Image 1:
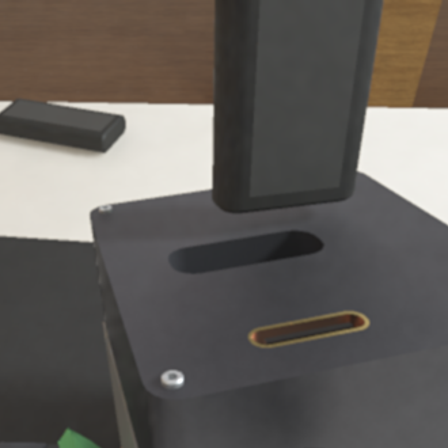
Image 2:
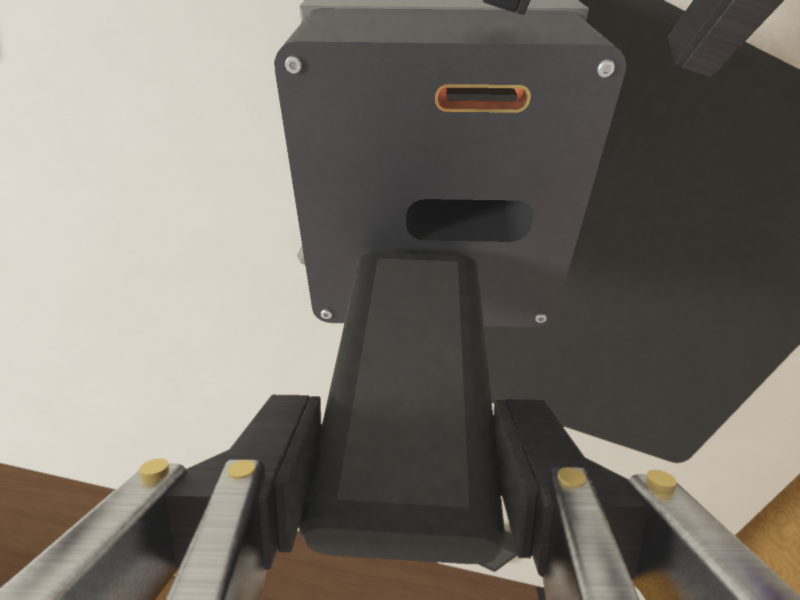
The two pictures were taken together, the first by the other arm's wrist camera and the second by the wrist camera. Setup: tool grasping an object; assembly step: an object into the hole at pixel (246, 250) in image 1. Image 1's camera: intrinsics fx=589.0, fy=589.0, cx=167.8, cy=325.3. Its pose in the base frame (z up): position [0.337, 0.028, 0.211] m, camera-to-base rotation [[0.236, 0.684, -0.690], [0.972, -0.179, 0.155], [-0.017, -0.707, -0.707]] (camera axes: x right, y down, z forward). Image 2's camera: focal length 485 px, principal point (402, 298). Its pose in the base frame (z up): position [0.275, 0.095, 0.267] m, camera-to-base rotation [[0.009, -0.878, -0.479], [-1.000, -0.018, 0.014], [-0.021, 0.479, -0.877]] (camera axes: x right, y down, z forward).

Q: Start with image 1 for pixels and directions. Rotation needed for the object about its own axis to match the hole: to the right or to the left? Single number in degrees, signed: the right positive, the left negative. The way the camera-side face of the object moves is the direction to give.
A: 0
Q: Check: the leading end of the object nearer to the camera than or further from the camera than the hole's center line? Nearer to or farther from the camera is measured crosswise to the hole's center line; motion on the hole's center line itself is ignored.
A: further
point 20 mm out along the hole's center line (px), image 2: (474, 256)
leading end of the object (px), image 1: (282, 199)
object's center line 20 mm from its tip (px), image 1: (288, 128)
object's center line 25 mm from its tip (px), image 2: (414, 319)
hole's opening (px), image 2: (469, 221)
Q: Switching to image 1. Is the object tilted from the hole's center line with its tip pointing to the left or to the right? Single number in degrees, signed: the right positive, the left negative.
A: -2
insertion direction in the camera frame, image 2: [0.02, -0.65, 0.76]
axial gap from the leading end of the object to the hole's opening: 6 mm
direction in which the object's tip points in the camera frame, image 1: [0.03, 0.83, 0.55]
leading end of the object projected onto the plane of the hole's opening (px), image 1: (281, 219)
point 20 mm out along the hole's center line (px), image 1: (246, 177)
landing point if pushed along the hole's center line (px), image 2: (417, 259)
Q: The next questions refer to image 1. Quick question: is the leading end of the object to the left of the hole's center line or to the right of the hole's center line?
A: right
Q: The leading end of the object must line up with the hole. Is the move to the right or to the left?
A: left
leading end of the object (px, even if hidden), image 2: (417, 269)
